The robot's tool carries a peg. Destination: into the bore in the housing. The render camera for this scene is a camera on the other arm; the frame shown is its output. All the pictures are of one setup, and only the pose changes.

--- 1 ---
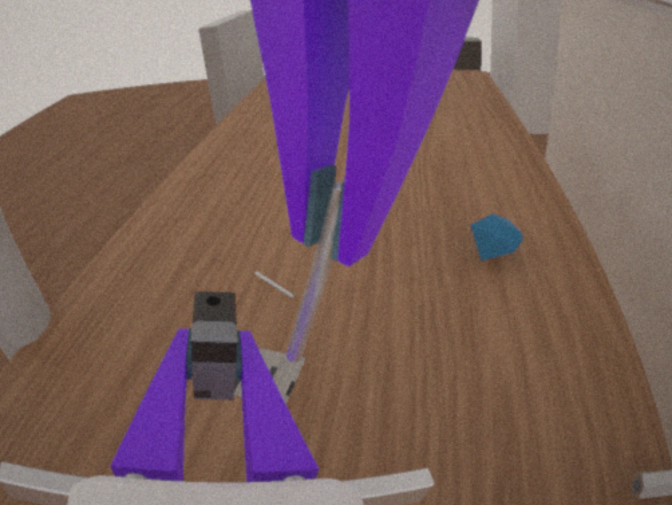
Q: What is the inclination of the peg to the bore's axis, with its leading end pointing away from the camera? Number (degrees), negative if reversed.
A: 3.6
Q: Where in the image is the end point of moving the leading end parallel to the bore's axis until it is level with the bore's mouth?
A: (293, 358)

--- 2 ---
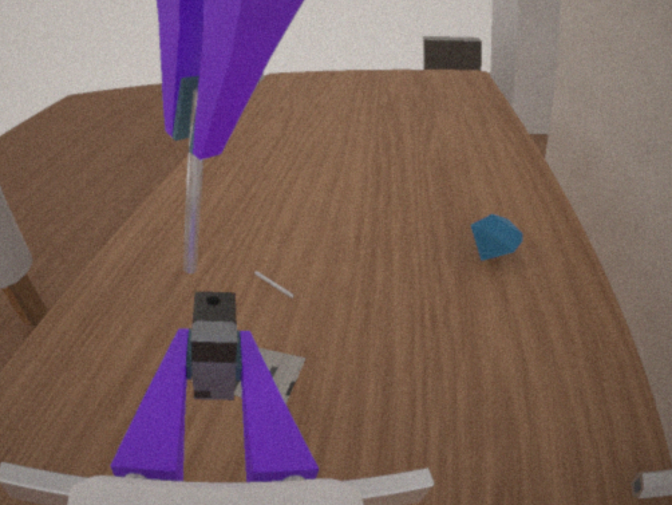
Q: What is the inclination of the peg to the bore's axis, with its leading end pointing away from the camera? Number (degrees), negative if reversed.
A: -0.6
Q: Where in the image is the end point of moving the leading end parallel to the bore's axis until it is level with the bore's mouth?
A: (190, 295)

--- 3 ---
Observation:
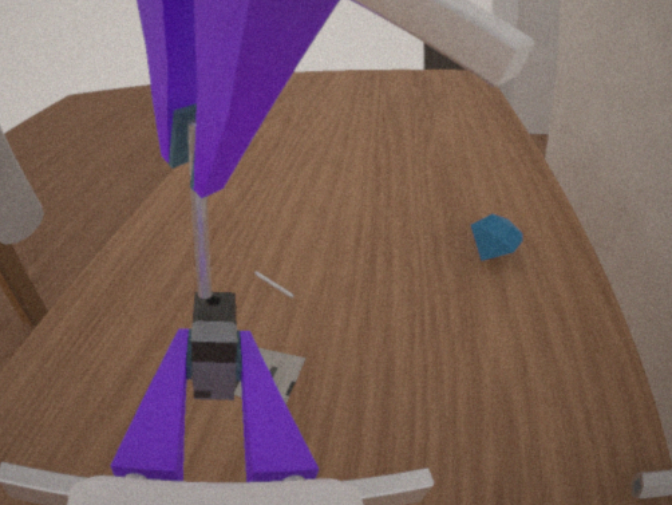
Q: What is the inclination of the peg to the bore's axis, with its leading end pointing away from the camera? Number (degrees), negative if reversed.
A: 3.1
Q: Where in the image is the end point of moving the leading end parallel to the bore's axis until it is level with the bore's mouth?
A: (205, 305)
